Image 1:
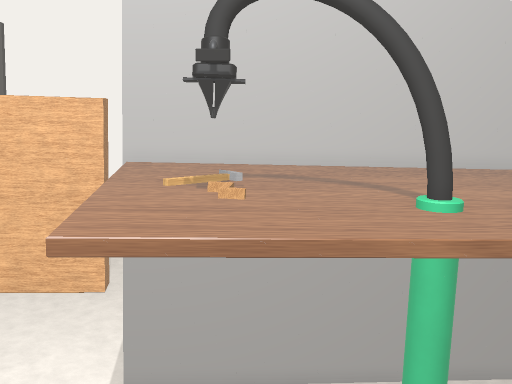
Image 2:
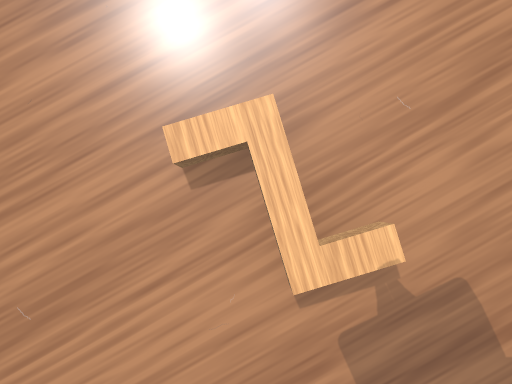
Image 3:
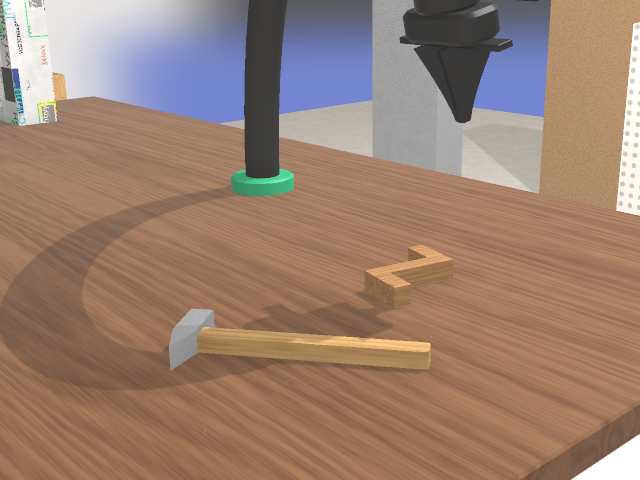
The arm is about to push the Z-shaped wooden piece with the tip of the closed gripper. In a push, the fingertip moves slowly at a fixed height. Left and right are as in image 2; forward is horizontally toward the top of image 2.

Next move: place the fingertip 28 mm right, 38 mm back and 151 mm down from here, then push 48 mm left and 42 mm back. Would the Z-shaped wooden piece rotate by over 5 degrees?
Yes
